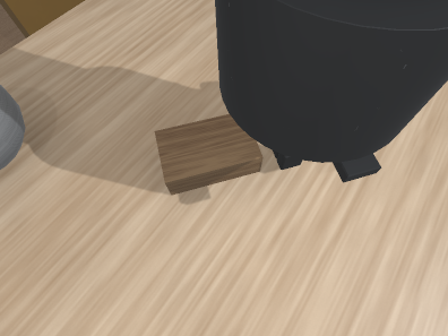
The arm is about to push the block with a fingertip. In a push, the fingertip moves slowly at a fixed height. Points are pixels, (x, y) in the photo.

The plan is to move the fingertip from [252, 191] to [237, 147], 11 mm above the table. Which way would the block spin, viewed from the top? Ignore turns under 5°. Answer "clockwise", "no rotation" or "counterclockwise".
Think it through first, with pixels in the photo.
In the photo, it goes mostly up.
The center of mass is at [208, 151].
The push's line passes right of the center of mass.
Pushing up, right of the center of mass, turns it counterclockwise.
Answer: counterclockwise
